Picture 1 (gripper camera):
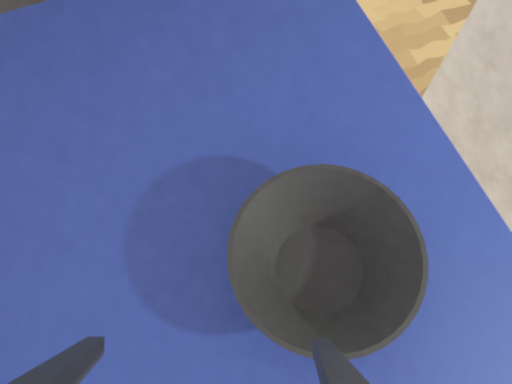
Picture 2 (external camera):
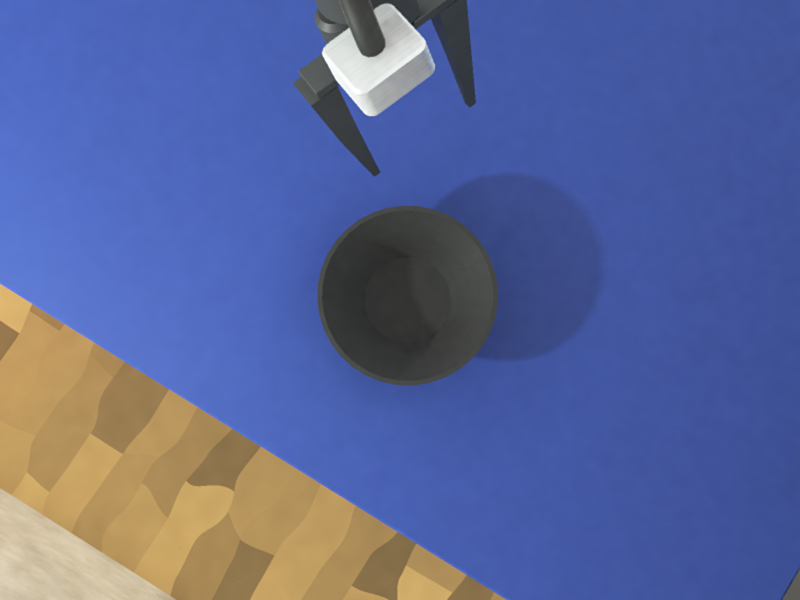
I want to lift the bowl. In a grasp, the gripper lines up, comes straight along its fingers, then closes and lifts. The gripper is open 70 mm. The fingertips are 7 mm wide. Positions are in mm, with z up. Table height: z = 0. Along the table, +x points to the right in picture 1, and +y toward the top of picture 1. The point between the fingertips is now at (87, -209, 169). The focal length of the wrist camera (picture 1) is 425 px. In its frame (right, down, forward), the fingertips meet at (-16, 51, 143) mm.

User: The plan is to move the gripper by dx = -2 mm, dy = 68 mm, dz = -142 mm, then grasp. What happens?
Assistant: It swings in the fingers, since they grip too far from its center of mass.
